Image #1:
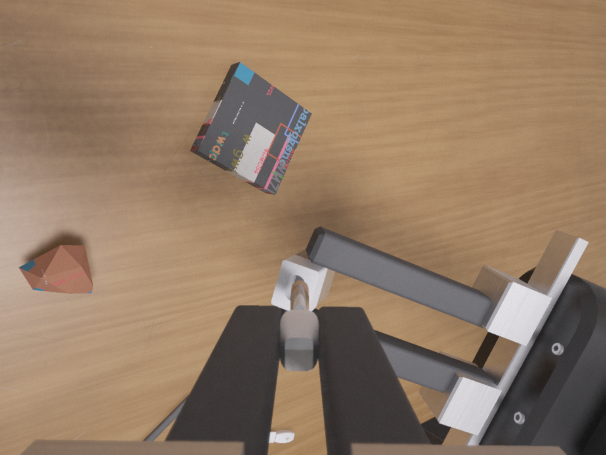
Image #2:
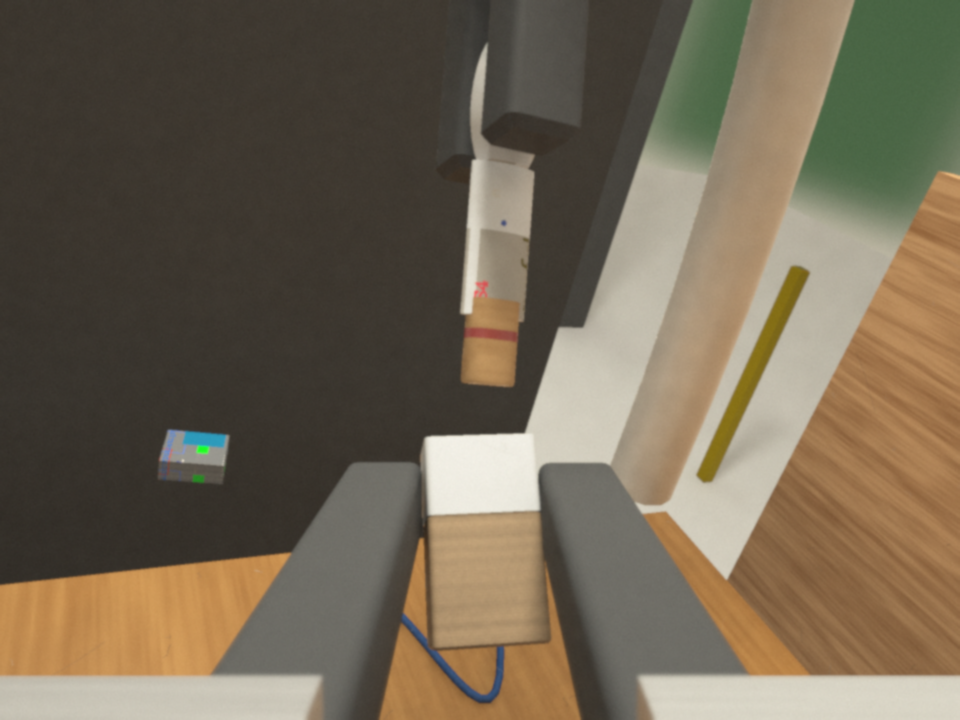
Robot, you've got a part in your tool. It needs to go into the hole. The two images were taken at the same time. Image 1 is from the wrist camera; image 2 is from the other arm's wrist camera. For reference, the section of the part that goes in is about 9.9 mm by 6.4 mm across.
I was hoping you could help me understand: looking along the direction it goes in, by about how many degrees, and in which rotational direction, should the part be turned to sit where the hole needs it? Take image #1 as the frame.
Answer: 15.6° clockwise

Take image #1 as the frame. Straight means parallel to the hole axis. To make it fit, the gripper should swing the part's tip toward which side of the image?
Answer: Right

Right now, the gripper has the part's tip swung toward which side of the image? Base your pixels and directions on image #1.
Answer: Left

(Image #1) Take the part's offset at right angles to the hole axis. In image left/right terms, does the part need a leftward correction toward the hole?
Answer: Yes

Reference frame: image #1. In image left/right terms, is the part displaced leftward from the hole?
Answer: No

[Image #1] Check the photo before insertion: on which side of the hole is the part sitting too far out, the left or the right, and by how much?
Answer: The right, 5 mm

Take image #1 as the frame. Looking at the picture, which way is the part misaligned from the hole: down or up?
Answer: Up

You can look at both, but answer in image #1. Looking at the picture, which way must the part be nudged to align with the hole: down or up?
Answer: Down
